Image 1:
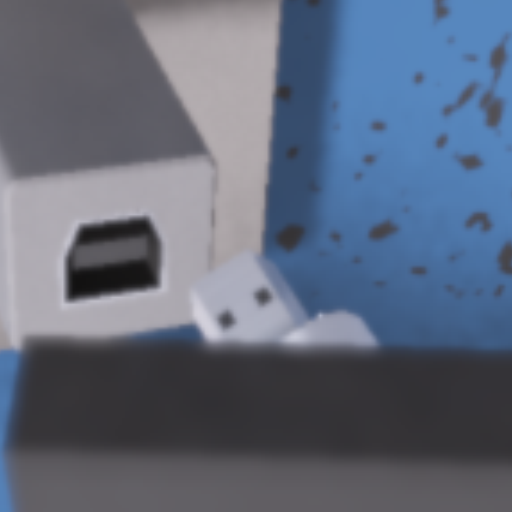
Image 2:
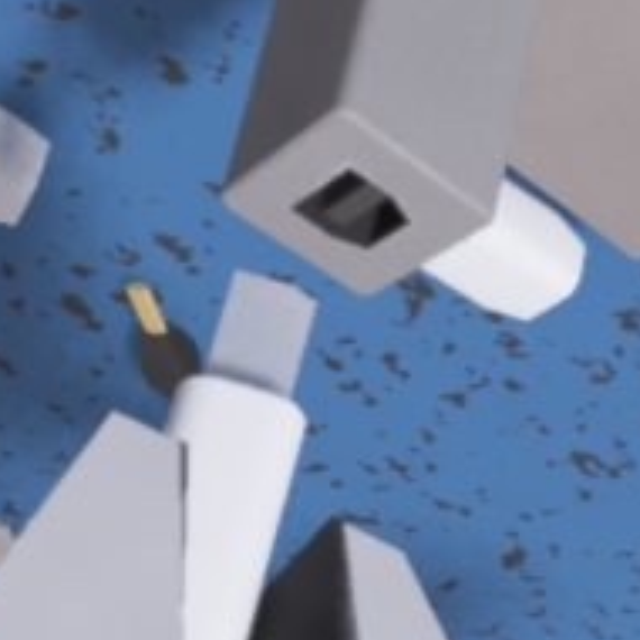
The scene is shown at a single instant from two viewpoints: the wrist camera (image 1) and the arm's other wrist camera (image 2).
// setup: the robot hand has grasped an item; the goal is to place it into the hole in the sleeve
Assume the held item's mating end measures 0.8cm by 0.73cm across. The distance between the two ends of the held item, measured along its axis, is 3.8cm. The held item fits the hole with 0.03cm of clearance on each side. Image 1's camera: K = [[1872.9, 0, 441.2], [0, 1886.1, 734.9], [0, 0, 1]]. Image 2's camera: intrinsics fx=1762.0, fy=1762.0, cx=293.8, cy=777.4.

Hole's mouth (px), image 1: (113, 258)
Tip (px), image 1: (236, 292)
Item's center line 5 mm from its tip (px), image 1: (258, 330)
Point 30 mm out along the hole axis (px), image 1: (234, 502)
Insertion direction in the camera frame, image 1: [-0.40, -0.75, 0.54]
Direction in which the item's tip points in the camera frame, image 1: [-0.43, -0.74, 0.52]
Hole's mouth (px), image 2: (354, 212)
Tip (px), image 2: (272, 304)
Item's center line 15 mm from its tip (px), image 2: (228, 454)
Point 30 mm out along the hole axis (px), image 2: (277, 523)
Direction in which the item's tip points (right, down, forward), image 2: [0.24, -0.92, 0.30]
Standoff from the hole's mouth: 5.9 mm
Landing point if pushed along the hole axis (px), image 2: (286, 248)
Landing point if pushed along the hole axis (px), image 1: (212, 249)
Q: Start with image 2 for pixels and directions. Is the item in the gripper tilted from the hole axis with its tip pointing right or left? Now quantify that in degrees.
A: 1° right
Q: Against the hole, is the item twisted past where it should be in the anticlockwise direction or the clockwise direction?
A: anticlockwise
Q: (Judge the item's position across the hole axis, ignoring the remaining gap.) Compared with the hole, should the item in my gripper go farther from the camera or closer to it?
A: It should go closer to the camera.
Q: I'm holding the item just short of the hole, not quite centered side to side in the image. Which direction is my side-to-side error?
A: Leftward.
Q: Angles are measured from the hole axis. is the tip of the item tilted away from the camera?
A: no
